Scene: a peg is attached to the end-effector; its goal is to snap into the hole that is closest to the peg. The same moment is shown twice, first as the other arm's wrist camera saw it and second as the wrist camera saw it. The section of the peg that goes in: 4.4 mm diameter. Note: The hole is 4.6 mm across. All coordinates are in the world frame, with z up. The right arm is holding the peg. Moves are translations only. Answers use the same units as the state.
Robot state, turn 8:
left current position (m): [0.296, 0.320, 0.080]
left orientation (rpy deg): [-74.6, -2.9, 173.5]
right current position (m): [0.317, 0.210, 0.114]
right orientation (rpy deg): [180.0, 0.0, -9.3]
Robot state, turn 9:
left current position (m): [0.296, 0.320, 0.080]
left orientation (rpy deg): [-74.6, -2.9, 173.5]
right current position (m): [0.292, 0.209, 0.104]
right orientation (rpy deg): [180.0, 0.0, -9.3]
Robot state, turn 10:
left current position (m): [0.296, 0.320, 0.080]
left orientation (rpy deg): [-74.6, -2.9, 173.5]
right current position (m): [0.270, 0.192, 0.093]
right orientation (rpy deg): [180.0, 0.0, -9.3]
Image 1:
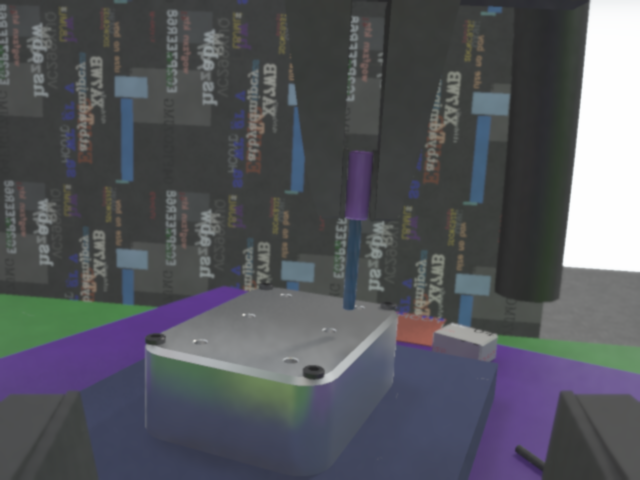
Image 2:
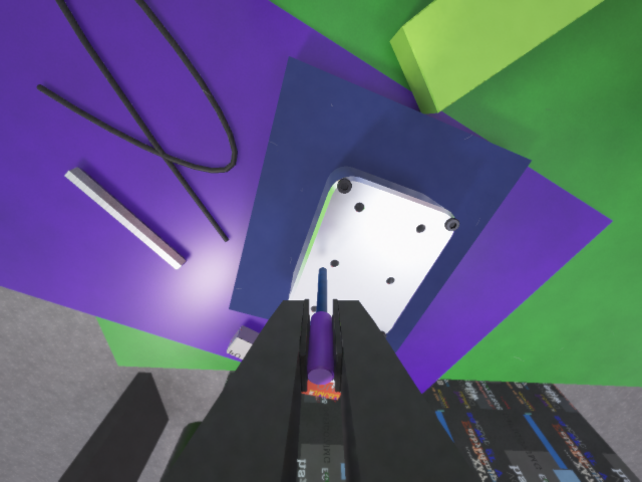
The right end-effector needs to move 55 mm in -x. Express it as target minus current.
[-0.055, 0.000, 0.000]
